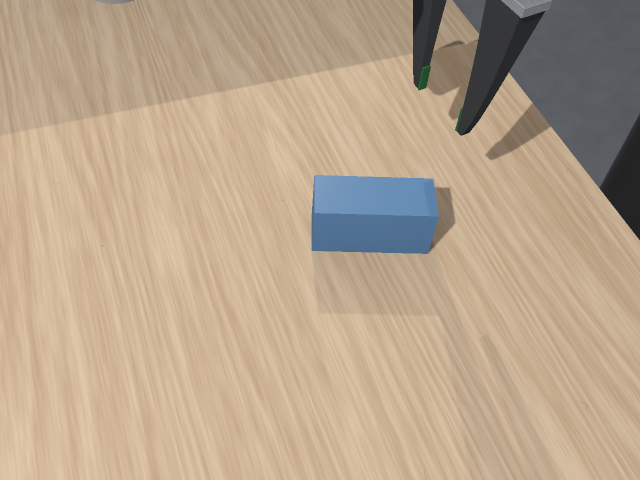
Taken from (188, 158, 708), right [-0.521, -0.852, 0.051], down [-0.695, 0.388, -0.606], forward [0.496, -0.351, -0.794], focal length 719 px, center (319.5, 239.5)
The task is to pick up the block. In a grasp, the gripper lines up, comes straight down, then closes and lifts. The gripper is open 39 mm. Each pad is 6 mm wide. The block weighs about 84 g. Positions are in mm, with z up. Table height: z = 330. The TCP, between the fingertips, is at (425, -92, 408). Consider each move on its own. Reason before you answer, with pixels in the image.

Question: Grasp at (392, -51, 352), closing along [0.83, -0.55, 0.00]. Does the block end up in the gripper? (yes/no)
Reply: Open fingertips: (405, 252) and (403, 204)
Their height above the table: 22 mm
Way in: a finger hits the block at (402, 186).
Answer: no

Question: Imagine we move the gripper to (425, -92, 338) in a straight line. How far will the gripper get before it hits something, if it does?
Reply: Path of the gripper's tip: (440, 108) to (421, 184)
Height above the table: 78 mm to 8 mm
Nothing is in the way.
Answer: All the way

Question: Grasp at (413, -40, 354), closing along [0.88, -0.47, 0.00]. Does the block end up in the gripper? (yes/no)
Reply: Open fingertips: (368, 187) and (374, 234)
Their height above the table: 24 mm
Way in: clear.
The fingers overlap it by 15 mm from their tips.
Width at the pads: 31 mm
Once gripped, the pads press on it head-on.
Weight: about 84 g
Center of mass: (372, 215), 1 mm horizontally from the middle of where it's gripped
The pads can hold that.
Answer: yes

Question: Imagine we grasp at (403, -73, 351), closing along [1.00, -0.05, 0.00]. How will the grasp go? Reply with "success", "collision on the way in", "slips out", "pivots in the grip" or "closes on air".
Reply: Open fingertips: (406, 184) and (438, 225)
Their height above the table: 21 mm
Way in: clear.
The fingers overlap it by 18 mm from their tips.
They meet a corner or a slope.
That's too steep for friction to hold.
Answer: slips out

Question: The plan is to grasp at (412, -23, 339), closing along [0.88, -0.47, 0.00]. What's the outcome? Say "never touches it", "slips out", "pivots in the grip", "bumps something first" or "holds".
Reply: Open fingertips: (346, 211) and (351, 258)
Their height above the table: 9 mm
Way in: a finger hits the block at (346, 180).
Answer: bumps something first

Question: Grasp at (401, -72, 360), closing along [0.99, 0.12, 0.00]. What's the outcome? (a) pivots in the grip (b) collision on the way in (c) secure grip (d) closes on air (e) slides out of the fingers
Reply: Open fingertips: (404, 179) and (446, 217)
Their height above the table: 30 mm
Way in: clear.
The fingers overlap it by 9 mm from their tips.
They meet a corner or a slope.
That's too steep for friction to hold.
Answer: e
